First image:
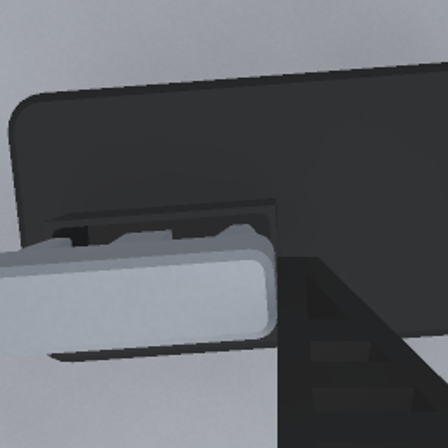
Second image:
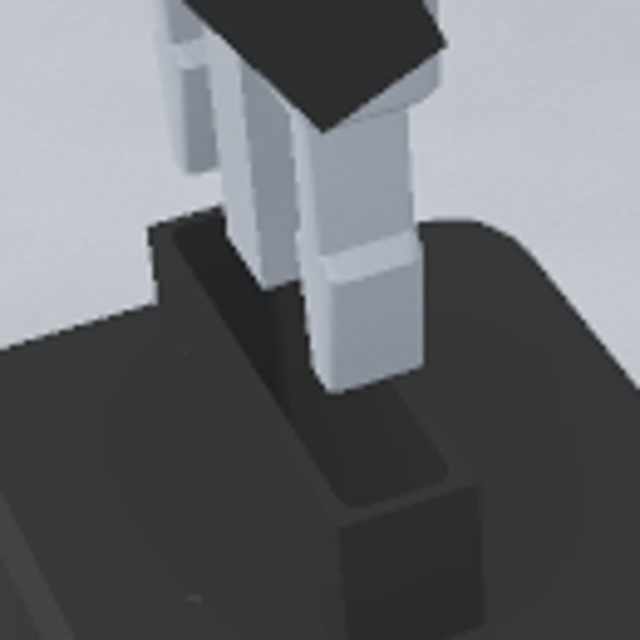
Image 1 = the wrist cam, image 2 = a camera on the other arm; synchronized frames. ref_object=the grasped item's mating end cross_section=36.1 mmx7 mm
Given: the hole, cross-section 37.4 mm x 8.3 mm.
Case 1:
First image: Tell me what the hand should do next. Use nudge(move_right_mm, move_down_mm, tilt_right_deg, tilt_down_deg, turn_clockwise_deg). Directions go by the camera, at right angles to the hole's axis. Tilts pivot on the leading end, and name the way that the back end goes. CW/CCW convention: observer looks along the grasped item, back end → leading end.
nudge(0.3, -0.1, 0, 0, 0)
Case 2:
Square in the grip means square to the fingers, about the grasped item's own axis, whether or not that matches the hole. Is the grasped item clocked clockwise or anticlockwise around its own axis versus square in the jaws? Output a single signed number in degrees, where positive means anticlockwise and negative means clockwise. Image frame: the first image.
+4
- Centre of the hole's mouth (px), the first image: (161, 244)
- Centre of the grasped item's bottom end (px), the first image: (151, 252)
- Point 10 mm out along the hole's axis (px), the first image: (151, 254)
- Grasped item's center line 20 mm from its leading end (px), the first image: (124, 277)
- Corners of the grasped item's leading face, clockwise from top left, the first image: (48, 238), (250, 223), (254, 267), (53, 281)
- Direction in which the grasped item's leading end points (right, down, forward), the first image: [0.00, -0.12, 0.99]
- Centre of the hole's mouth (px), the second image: (302, 346)
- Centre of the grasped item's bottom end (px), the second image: (291, 253)
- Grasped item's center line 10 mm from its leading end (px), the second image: (279, 136)
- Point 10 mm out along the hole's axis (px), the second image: (292, 235)
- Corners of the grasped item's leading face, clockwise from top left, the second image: (170, 153), (256, 128), (425, 364), (330, 394)
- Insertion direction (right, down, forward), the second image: [0.08, 0.71, 0.70]
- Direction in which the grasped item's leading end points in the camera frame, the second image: [0.08, 0.71, 0.70]
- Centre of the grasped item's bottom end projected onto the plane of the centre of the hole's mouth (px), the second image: (300, 344)
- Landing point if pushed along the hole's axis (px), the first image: (159, 245)
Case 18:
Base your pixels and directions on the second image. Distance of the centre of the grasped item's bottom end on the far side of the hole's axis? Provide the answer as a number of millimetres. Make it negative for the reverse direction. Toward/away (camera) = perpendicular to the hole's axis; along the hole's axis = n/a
+0.3
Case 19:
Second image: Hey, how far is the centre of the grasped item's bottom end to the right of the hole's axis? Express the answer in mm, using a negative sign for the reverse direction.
-0.2
